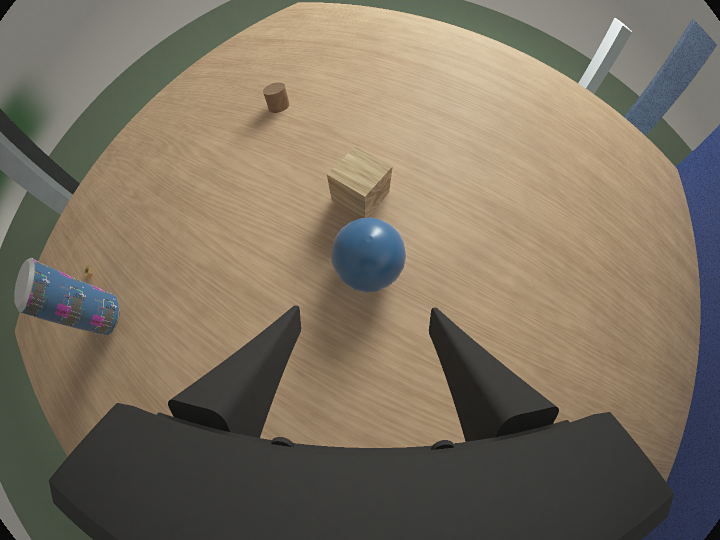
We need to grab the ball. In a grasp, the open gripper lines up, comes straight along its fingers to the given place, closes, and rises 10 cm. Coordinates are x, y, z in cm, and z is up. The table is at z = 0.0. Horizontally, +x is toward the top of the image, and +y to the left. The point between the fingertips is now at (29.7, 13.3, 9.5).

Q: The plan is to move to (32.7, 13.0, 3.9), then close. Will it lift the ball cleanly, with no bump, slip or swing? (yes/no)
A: no

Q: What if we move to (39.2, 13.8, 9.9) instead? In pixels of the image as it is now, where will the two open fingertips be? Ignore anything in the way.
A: (303, 167) and (408, 167)

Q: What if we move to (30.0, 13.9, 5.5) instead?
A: (305, 323) and (407, 325)
